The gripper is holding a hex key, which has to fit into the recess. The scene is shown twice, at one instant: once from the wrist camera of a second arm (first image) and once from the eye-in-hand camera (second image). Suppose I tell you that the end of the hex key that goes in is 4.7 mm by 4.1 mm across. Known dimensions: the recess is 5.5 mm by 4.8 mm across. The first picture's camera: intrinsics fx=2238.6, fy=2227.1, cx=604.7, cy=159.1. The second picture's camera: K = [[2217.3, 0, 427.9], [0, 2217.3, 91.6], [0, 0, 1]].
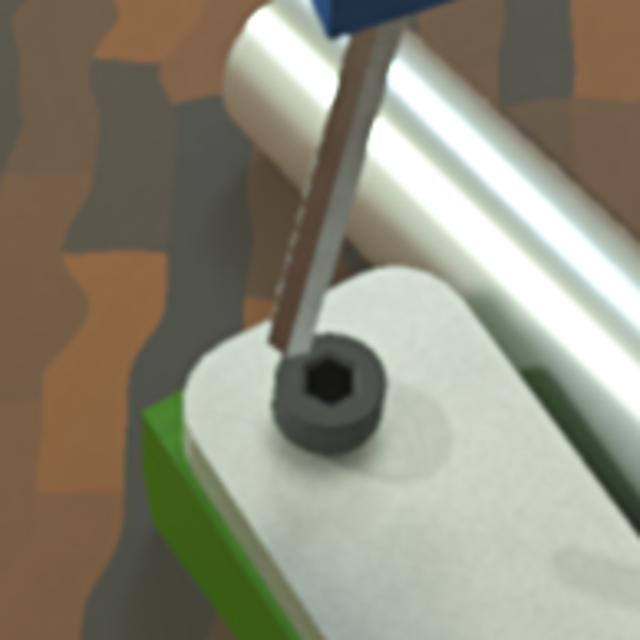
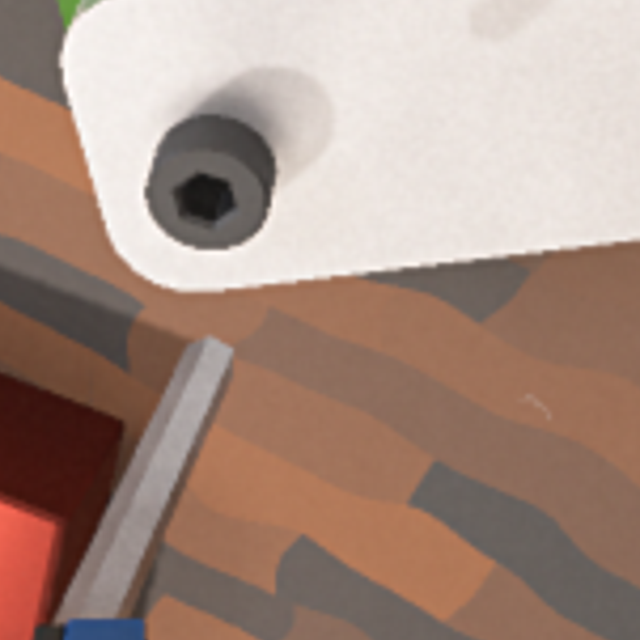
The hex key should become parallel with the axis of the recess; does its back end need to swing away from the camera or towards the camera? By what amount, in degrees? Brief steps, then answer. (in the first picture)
Leading end at (288, 339)
30 mm back along its center line: (348, 129)
If it were straight, that would be at (305, 163)
The difference has a component of 41.4 px away from the camera
At about 9.76 px/mm, that's 41.4 / 9.76 = 4.2 mm
Its back end leans asin(4.2 / 30) = 8° that way, so its leading end points towards the camera
Answer: towards, 8 degrees
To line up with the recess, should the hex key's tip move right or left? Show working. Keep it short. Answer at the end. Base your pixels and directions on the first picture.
Leading end at (288, 339), recess at (331, 379)
Gap along the axis ≈ 15.5 mm
Pushed straight in, it lands at (281, 415)
Its miss has a component of 45.0 px left
Scale that way ≈ 10.01 px/mm
Offset = 45.0 / 10.01 = 4.5 mm
Answer: right
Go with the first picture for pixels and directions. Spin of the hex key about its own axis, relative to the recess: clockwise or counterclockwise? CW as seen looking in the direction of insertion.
clockwise
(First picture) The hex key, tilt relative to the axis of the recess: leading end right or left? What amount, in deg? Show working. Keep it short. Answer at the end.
Leading end at (288, 339)
30 mm back along its center line: (348, 129)
If it were straight, that would be at (305, 163)
The difference has a component of 38.6 px right
At about 11.99 px/mm, that's 38.6 / 11.99 = 3.2 mm
Its back end leans asin(3.2 / 30) = 6° that way, so its leading end points left
Answer: left, 6 degrees
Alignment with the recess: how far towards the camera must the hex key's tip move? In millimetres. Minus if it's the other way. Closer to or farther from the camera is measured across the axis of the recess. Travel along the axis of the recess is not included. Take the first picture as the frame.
-4.7
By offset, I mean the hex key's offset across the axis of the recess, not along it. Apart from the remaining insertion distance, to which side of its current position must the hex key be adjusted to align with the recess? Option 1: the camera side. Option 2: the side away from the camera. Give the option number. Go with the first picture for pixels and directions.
2
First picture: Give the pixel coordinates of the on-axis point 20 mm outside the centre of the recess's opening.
(344, 278)
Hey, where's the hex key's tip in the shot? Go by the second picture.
(211, 358)
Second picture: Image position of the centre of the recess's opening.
(206, 200)
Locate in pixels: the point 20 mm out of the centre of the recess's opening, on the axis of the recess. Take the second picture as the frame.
(175, 330)
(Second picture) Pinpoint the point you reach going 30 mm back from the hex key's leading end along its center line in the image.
(125, 546)
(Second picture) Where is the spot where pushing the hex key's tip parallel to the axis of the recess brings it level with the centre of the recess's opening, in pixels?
(233, 257)
